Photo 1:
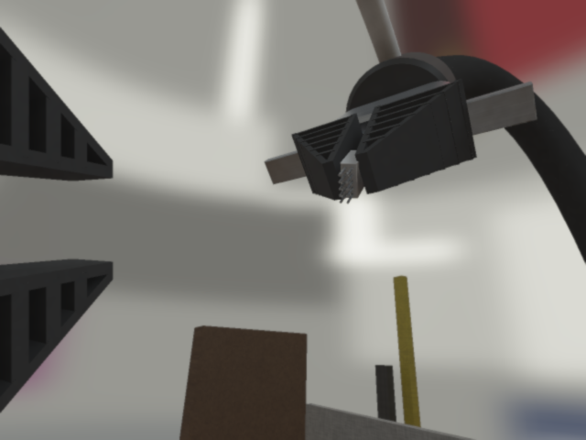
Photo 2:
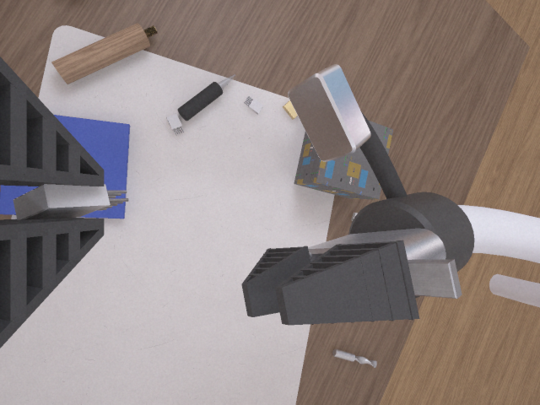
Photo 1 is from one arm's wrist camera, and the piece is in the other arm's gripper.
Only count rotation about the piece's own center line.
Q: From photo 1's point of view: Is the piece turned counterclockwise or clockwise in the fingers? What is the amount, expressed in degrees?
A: Clockwise, 16 degrees
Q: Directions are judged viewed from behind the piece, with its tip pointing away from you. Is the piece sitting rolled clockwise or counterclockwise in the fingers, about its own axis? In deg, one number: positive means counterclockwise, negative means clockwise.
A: 16
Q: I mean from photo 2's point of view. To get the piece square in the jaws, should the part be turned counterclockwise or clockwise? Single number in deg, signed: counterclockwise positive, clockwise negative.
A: -16
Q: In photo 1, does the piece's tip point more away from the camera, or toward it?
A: Toward
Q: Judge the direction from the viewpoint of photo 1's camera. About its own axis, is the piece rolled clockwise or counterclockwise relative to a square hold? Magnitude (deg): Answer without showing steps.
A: Clockwise, 16 degrees
